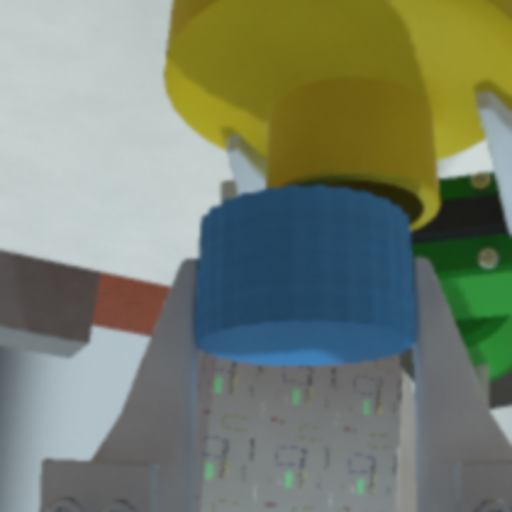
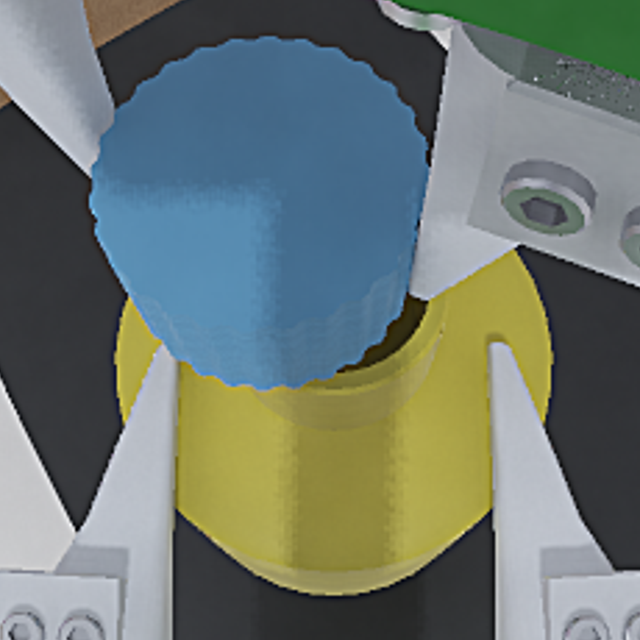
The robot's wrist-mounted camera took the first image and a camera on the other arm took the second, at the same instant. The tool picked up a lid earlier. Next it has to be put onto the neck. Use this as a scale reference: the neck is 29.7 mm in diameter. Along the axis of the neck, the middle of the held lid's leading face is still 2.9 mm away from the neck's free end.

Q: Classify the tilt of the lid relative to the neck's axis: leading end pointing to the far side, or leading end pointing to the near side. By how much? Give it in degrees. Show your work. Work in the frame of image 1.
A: Leading end at (304, 228)
20 mm back along its center line: (306, 344)
If it were straight, that would be at (304, 344)
The difference has a component of 0.7 px to the far side
At about 1.45 px/mm, that's 0.7 / 1.45 = 0.5 mm
Its back end leans asin(0.5 / 20) = 1° that way, so its leading end points to the near side
=> Near side, 1°
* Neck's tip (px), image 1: (352, 211)
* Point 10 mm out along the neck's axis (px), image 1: (354, 267)
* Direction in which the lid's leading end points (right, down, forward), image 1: [-0.01, -0.96, 0.28]
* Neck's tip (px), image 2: (333, 280)
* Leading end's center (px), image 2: (270, 252)
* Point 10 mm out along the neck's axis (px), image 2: (333, 244)
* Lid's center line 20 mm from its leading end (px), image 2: (257, 170)
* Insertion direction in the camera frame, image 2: [0.00, 0.33, 0.95]
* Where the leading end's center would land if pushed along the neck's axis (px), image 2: (272, 263)
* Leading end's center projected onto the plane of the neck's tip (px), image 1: (304, 212)
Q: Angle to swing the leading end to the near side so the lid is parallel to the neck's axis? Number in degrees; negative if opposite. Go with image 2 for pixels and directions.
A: 1
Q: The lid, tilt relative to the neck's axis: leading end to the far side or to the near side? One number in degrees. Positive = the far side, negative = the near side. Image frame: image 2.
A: 1
